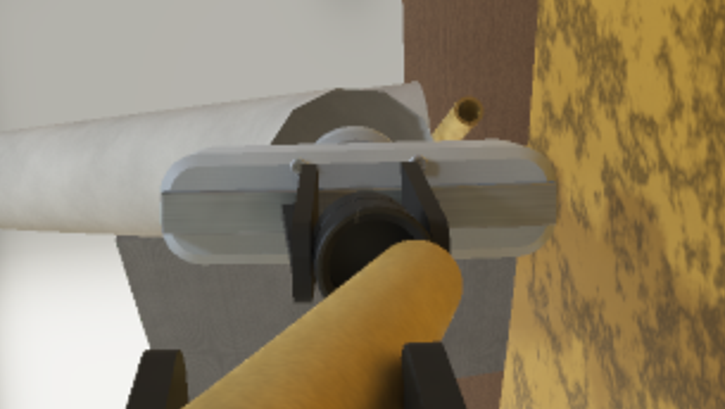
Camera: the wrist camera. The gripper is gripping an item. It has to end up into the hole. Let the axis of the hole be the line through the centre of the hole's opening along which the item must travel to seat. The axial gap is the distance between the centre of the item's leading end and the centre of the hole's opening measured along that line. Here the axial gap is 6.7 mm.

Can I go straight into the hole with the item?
No. Swing the item's back end 15° to the right, pivoting on its tip. Shift the item 6 mm to the left and 2 mm toward the top of the picture. Then guide it straight in.
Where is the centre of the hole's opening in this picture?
[376, 267]
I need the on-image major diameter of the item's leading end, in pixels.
93 px
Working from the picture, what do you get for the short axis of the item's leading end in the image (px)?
91 px
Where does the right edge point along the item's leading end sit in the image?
[462, 287]
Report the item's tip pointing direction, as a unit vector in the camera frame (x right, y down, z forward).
[0.24, 0.01, 0.97]
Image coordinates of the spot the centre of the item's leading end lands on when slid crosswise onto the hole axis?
[380, 274]
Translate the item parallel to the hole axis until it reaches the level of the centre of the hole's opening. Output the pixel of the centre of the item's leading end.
[411, 278]
